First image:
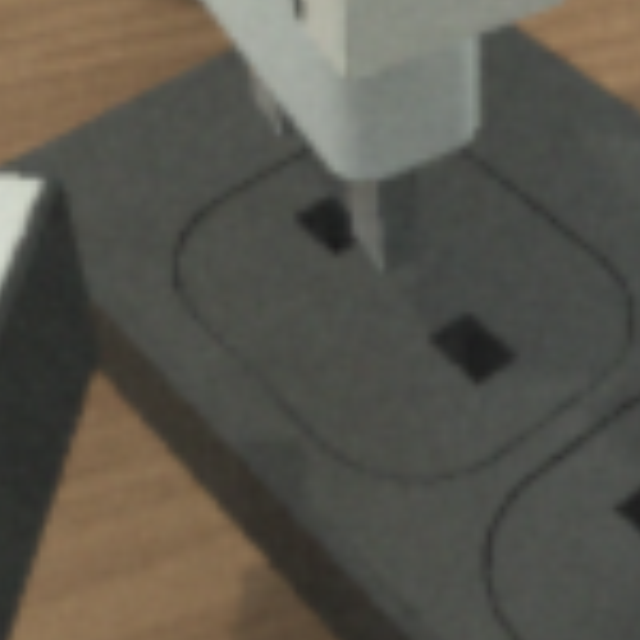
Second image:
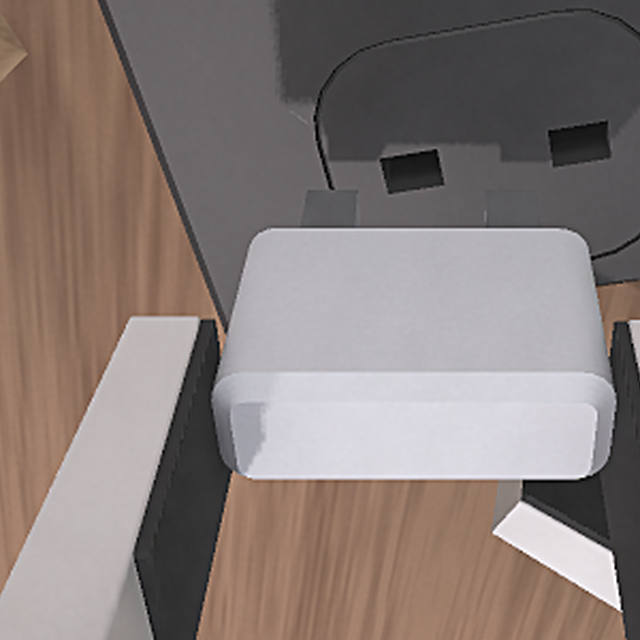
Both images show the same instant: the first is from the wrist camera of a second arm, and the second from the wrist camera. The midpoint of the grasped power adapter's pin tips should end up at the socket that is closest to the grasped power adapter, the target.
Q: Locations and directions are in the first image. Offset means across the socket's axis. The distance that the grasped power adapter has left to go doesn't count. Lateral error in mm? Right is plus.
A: -6 mm

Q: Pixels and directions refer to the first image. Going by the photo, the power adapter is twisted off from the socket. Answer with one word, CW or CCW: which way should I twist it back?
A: CCW

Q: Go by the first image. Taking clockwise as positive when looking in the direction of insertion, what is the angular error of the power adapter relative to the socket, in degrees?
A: 11°

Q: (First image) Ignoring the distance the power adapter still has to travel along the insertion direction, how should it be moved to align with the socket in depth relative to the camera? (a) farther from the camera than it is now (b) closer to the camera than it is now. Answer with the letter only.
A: b

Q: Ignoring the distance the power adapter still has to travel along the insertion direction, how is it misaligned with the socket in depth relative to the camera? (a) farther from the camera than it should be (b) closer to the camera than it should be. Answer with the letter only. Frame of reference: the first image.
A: a

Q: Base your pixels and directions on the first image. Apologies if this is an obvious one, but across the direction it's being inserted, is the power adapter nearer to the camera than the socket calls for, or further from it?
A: further
